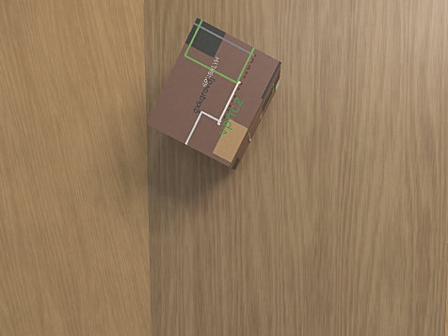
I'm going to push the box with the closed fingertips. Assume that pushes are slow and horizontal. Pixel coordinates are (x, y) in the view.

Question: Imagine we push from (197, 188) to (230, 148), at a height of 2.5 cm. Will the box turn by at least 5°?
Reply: Yes.

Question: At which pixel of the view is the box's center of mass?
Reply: (218, 102)
